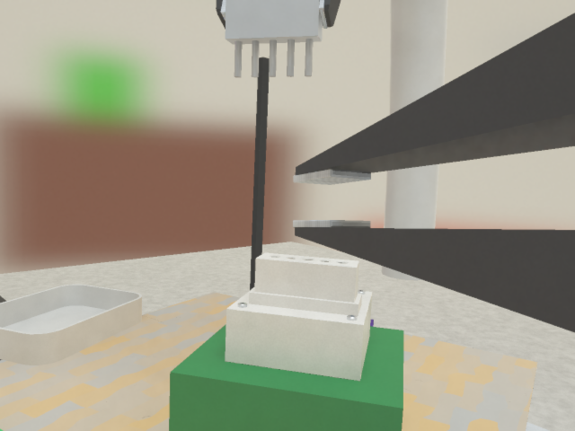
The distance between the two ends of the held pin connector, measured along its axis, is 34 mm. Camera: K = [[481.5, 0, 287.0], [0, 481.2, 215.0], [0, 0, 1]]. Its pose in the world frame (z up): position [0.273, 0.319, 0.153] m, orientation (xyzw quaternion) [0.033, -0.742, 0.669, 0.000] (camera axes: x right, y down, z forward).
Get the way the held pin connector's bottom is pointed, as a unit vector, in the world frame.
[-0.01, 0.00, -1.00]
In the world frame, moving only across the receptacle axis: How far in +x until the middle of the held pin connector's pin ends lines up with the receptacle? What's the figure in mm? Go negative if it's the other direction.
-19.6
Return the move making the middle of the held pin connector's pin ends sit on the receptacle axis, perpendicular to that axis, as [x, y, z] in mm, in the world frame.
[-19.6, -6.6, 0.0]
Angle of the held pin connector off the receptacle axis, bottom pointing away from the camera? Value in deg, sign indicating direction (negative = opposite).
0
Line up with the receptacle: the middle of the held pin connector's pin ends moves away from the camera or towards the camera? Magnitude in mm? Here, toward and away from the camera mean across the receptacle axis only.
Unclear from this view: probably between 1.0 mm away and 12.0 mm away. I'd look again from closer, or from another side.
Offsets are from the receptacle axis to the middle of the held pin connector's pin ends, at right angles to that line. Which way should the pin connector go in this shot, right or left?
It should go right.
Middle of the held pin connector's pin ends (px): [272, 76]
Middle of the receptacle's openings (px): [308, 259]
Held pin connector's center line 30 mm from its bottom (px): [274, 5]
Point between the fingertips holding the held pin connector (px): [274, 20]
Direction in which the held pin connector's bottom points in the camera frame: [-0.03, 0.99, 0.10]
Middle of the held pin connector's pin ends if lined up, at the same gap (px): [316, 80]
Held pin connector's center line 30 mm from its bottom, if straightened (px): [275, 5]
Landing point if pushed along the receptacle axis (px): [264, 259]
